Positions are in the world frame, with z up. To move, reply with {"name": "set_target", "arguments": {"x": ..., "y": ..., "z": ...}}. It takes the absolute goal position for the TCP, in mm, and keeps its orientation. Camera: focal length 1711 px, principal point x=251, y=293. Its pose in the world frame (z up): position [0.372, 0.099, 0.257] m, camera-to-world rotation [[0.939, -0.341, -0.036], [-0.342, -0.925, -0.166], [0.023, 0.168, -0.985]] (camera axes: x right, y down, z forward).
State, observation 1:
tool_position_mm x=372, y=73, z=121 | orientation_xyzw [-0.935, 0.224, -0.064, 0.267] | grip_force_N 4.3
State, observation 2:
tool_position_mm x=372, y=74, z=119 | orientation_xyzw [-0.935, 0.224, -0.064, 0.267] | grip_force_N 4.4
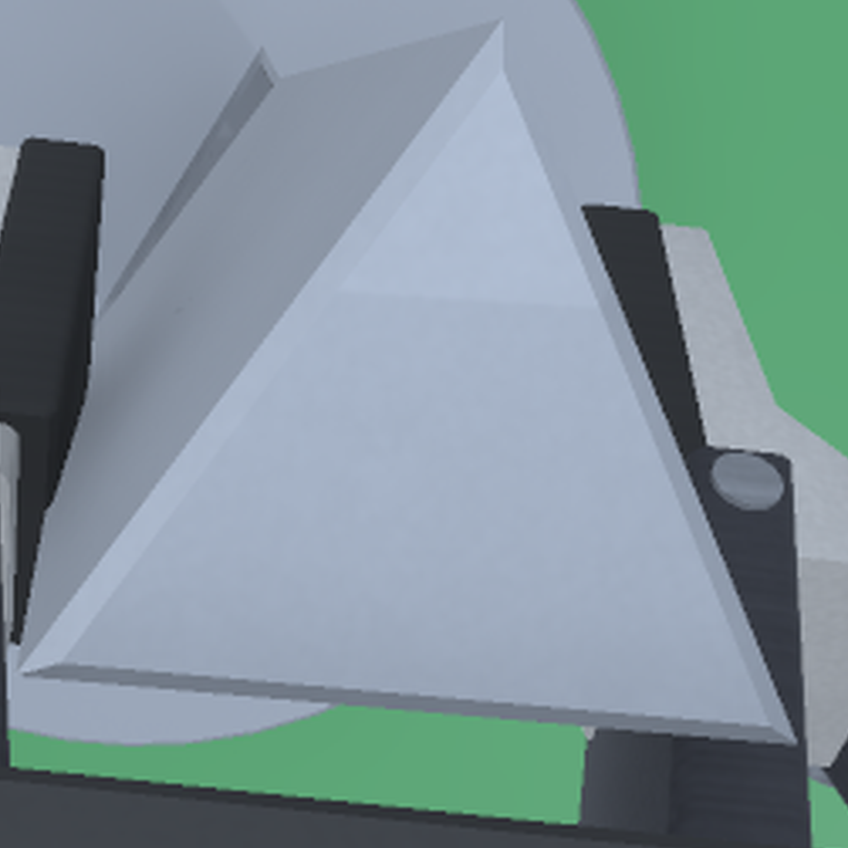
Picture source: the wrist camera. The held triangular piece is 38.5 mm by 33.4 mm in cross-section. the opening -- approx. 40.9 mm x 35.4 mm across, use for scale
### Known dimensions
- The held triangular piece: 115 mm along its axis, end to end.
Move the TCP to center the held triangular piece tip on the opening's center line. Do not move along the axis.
{"name": "set_target", "arguments": {"x": 372, "y": 74, "z": 119}}
